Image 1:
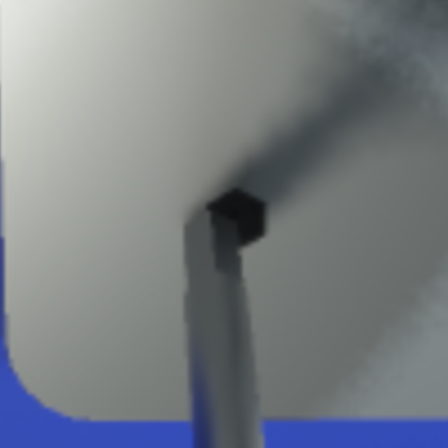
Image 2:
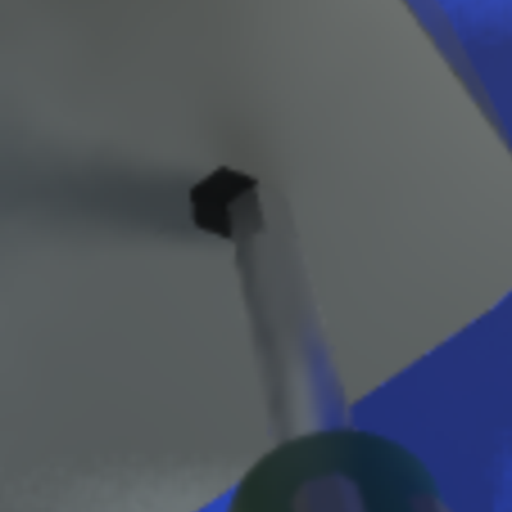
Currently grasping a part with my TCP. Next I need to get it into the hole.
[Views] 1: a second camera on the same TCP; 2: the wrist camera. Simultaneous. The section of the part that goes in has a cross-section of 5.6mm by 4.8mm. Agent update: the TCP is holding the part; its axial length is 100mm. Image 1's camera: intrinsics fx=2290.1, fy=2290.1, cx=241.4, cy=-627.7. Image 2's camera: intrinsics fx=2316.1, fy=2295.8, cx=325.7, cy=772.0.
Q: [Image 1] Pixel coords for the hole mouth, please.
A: (236, 219)

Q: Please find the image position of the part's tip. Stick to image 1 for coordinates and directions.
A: (210, 235)

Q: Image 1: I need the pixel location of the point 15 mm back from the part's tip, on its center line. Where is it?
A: (219, 336)

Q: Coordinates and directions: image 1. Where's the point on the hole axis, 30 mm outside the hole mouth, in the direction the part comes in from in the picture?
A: (237, 431)

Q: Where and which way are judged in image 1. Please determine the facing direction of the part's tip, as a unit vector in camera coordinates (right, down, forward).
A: [-0.06, -0.19, 0.98]

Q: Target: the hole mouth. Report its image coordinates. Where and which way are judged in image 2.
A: (226, 203)

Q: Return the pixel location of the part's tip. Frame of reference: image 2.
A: (258, 216)

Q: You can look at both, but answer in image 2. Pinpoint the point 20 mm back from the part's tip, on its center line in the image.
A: (283, 318)

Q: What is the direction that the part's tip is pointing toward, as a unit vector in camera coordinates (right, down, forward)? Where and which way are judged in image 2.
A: [-0.11, -0.56, 0.82]

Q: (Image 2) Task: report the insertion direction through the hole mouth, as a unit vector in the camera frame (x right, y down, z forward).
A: [-0.14, -0.61, 0.78]

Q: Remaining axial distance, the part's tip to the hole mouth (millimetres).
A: 0 mm

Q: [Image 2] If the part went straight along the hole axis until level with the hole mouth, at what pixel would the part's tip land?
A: (258, 215)

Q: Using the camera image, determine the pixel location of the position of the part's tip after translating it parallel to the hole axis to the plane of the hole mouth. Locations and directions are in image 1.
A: (210, 233)

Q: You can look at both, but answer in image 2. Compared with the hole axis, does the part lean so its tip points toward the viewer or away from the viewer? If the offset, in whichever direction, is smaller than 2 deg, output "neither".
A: away

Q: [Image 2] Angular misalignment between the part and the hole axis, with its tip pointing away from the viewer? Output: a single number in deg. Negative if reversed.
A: 3

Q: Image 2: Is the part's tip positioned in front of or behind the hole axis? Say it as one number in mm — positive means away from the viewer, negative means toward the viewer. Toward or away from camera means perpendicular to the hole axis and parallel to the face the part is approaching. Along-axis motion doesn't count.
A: 2
